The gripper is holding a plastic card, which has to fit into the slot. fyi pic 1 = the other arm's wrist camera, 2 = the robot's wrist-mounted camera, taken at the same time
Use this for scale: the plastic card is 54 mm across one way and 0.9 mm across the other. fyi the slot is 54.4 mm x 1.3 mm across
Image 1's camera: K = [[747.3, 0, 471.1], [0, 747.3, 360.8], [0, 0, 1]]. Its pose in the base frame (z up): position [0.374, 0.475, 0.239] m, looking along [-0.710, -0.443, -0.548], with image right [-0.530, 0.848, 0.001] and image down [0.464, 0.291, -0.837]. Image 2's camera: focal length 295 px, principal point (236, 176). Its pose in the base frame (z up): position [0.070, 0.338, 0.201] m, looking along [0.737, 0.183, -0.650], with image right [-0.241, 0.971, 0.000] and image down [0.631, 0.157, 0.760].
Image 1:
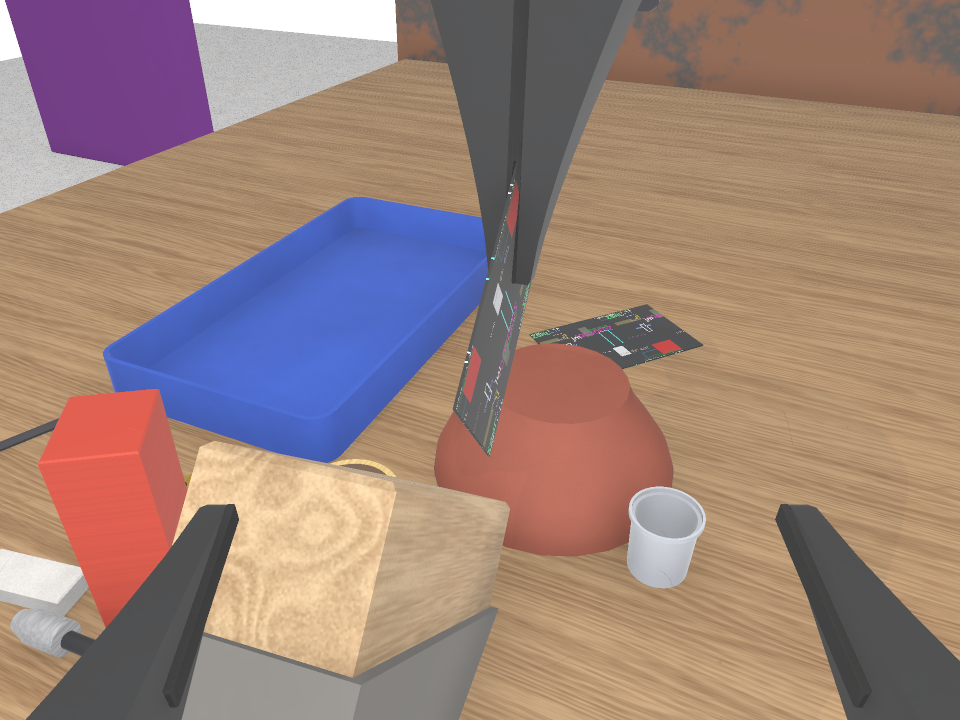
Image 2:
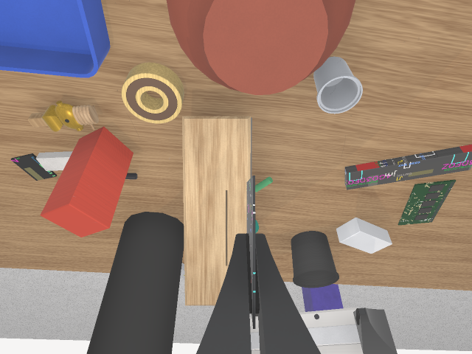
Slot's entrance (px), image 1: (408, 482)
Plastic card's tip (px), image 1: (473, 436)
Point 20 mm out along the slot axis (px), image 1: (424, 414)
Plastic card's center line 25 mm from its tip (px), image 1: (492, 357)
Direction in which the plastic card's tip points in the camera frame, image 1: [-0.24, 0.93, -0.30]
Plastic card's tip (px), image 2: (247, 224)
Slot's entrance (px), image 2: (226, 228)
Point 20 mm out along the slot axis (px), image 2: (225, 236)
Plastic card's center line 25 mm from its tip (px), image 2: (248, 229)
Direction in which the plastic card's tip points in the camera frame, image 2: [0.01, 0.05, 1.00]
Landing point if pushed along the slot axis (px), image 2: (246, 218)
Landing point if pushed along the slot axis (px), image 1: (460, 493)
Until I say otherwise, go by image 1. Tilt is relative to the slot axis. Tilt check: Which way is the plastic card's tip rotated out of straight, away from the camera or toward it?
The tip is rotated 8° toward the camera.
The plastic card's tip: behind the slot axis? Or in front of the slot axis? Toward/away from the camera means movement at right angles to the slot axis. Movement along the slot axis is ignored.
Behind
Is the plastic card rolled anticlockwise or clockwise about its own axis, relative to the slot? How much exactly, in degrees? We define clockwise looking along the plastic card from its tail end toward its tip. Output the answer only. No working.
0°
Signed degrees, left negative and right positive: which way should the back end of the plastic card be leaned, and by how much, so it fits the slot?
-2°
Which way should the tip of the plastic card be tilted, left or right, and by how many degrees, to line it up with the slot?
Right, 2 degrees
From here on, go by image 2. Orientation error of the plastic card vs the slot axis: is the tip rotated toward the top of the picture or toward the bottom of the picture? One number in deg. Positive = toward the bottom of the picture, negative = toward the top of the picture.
8
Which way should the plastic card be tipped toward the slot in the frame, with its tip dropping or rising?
rising
